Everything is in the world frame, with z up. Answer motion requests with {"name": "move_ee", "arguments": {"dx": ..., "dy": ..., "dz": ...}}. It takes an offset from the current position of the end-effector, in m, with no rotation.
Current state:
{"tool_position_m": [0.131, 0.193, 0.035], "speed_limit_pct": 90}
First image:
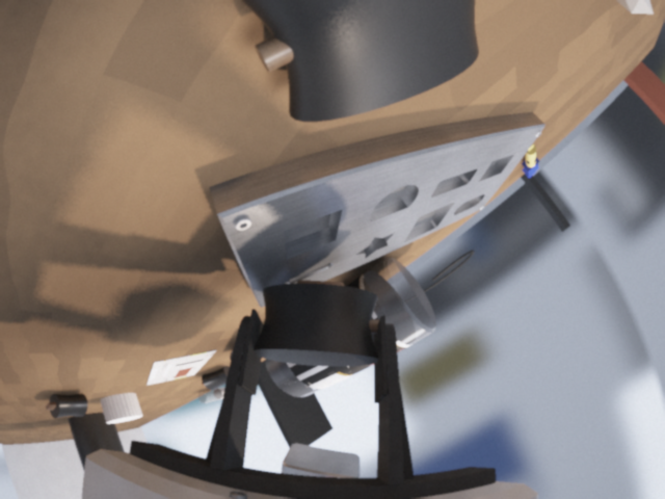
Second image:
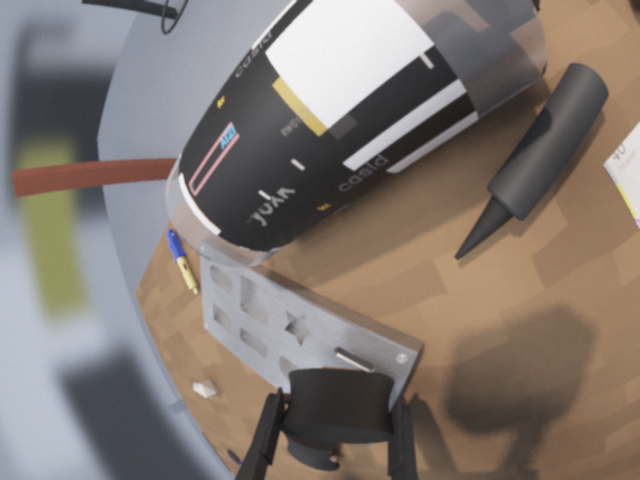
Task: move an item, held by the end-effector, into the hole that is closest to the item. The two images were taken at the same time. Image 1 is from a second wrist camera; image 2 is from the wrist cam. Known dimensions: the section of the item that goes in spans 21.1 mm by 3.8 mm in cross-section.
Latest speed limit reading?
90%
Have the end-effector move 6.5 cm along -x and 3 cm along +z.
{"name": "move_ee", "arguments": {"dx": -0.065, "dy": 0.000, "dz": 0.030}}
